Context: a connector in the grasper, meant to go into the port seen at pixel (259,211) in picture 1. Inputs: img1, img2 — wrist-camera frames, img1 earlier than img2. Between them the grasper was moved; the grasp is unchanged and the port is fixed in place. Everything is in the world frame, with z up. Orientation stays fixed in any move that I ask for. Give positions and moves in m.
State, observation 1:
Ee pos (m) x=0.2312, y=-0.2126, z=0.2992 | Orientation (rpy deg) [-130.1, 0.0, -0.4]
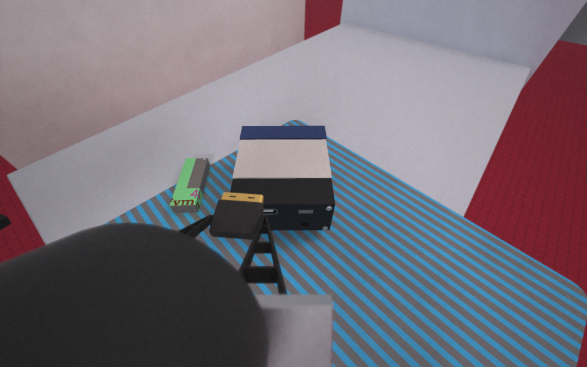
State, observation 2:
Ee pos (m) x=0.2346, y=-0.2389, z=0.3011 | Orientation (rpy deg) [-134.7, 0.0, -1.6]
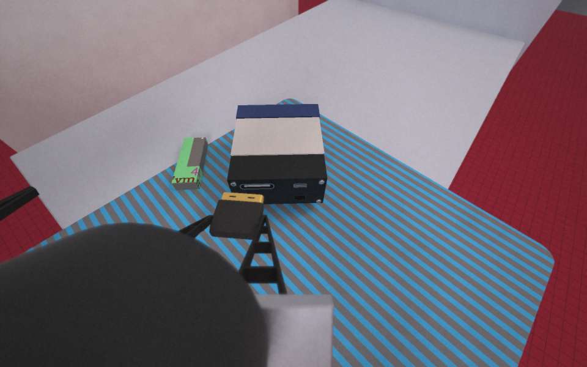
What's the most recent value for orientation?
[-134.7, 0.0, -1.6]
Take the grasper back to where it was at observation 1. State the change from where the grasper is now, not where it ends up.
x=-0.0034, y=0.0263, z=-0.0019
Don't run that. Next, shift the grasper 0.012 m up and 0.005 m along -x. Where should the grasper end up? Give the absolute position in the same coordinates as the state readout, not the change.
x=0.2296, y=-0.2389, z=0.3131
